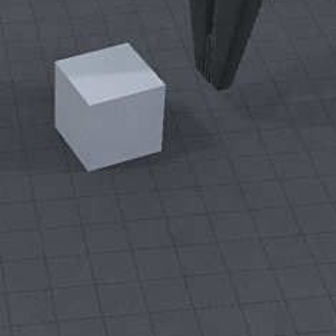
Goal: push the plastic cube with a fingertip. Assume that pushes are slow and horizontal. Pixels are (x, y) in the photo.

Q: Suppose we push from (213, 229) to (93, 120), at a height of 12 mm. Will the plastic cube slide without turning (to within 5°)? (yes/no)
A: no
